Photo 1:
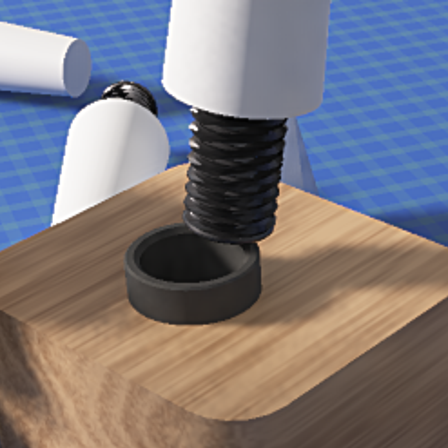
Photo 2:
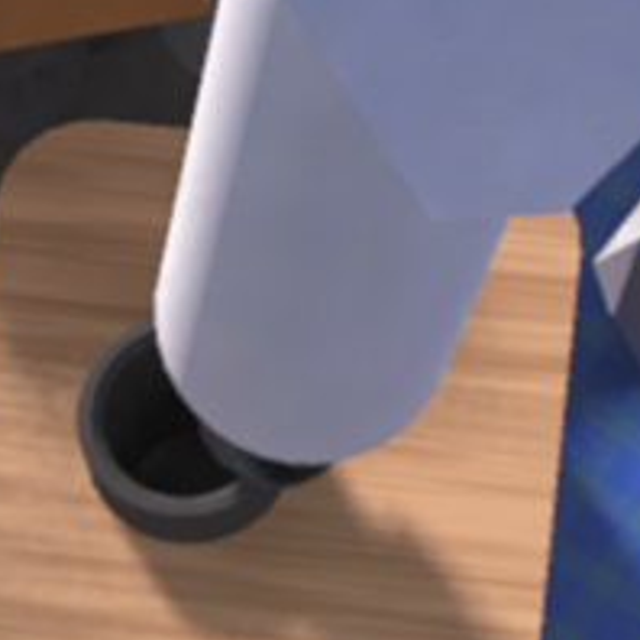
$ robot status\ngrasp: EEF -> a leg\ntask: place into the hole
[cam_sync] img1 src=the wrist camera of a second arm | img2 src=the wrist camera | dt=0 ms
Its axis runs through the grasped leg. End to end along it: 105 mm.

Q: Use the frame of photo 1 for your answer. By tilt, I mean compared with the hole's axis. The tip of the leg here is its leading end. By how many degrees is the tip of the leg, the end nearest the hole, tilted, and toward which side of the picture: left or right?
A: 9° to the left
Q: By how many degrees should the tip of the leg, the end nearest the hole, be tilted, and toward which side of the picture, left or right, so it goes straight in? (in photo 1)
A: 9° to the right
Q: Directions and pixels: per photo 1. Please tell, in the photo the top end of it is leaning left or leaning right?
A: right
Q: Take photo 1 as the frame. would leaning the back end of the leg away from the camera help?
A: no
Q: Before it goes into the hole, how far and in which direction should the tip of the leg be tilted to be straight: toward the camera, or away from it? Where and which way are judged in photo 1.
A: 3° away from the camera
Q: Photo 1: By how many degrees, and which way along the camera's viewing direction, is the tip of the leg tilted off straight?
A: 3° toward the camera
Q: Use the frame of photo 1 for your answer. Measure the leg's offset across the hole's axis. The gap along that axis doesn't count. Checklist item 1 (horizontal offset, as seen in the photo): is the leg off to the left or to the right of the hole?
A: Right
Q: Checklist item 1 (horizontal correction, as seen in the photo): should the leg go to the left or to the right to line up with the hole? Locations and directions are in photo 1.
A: Left
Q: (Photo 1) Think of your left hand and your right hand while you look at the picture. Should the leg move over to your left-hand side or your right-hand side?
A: It should move over to the left-hand side.
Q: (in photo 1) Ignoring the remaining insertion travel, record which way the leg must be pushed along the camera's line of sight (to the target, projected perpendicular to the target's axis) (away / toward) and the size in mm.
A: Toward, 7 mm
